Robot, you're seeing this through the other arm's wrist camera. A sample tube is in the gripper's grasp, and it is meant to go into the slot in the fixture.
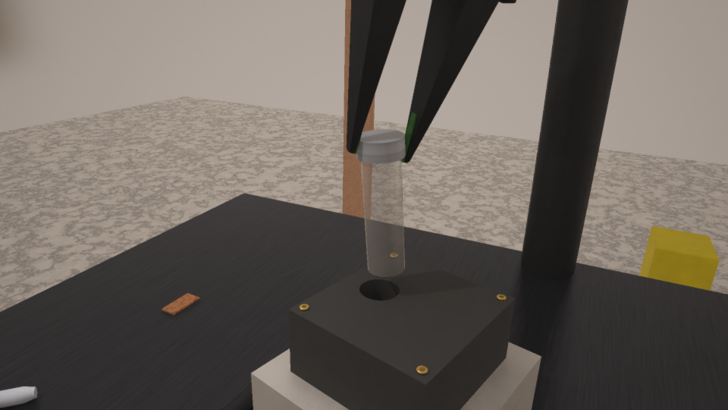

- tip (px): (386, 268)
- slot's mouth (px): (379, 289)
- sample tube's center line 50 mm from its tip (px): (382, 181)
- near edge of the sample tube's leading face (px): (386, 277)
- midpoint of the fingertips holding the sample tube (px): (378, 157)
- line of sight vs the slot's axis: 59°
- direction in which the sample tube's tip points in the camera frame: [0.06, 0.92, 0.39]
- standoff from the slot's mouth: 11.8 mm
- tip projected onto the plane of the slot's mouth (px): (385, 288)
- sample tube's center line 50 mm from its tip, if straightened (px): (390, 179)
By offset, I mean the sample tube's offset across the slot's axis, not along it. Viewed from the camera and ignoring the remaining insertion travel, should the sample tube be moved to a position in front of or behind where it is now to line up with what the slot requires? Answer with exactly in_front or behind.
in_front
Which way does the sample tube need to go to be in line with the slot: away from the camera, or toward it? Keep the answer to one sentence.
It needs to go toward the camera.
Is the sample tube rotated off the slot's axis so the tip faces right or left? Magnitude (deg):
right, 5°
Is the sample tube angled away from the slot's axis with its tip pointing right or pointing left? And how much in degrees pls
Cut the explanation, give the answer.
right, 5°
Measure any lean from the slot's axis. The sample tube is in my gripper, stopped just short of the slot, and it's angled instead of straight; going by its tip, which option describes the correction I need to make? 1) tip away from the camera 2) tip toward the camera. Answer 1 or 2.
2
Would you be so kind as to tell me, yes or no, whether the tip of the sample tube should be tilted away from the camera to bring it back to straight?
No
